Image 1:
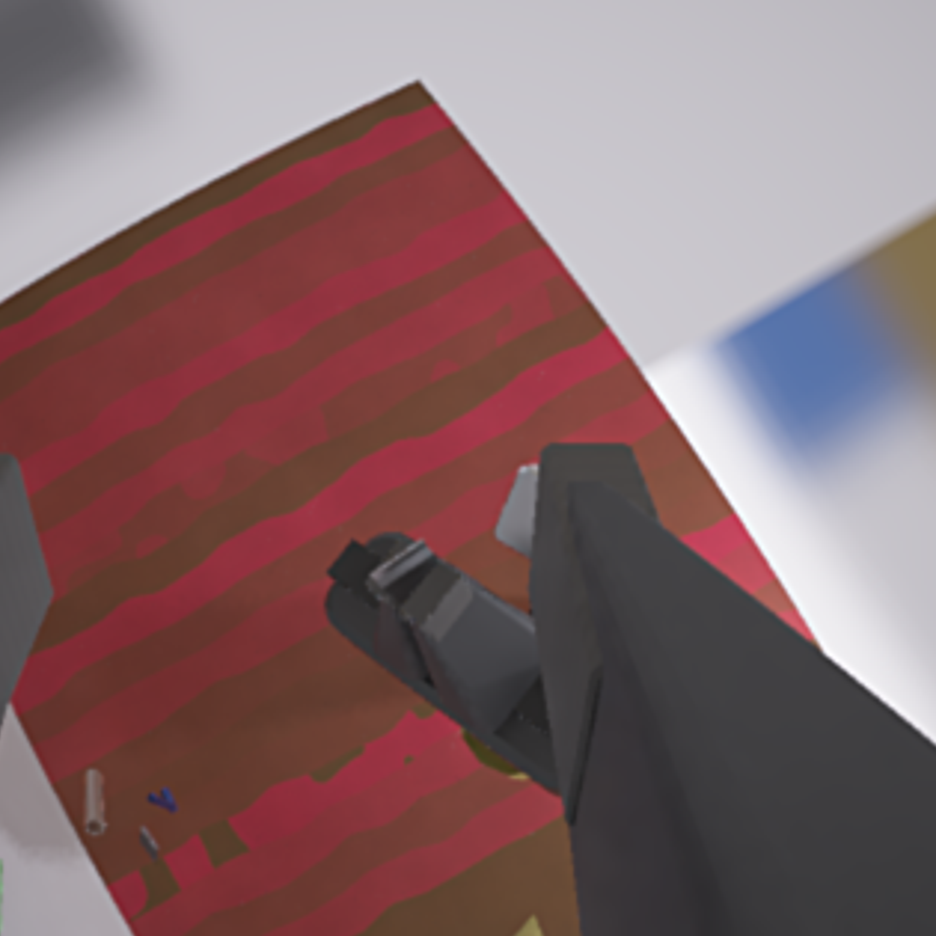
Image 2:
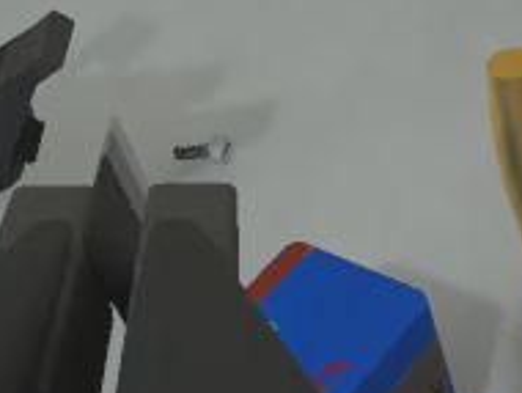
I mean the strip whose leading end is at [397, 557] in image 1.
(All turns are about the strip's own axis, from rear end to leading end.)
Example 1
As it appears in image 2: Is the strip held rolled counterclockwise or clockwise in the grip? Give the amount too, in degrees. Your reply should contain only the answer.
Counterclockwise, 20 deg

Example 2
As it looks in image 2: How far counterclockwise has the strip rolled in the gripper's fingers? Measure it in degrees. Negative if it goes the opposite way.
20

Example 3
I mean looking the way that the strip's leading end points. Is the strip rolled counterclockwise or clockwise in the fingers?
Counterclockwise
